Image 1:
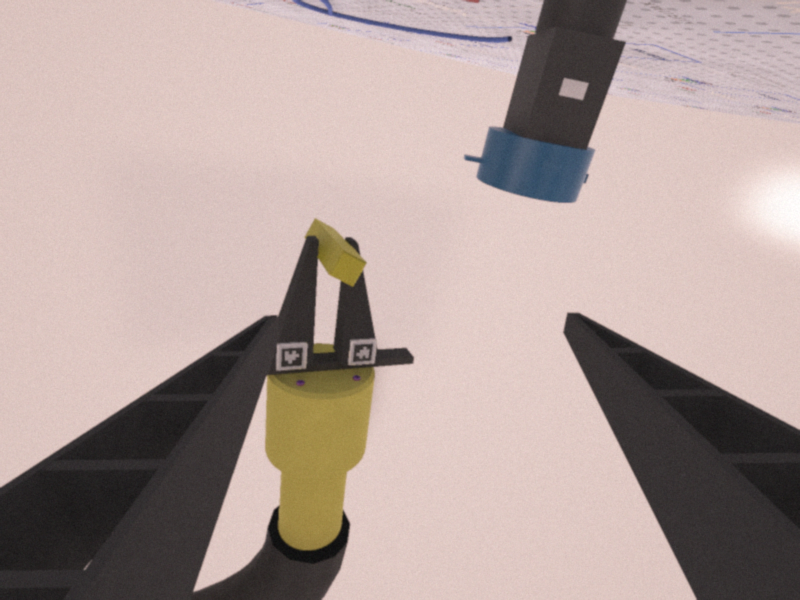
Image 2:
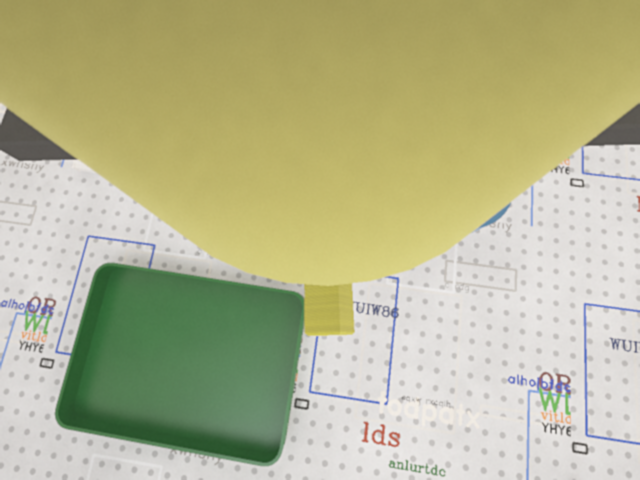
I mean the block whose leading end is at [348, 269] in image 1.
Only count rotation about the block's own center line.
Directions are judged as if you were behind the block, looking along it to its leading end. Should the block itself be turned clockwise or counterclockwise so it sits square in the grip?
Clockwise

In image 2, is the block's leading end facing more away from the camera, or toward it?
Away

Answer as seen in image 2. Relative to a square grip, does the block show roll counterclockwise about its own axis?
Yes

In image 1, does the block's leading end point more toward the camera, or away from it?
Toward
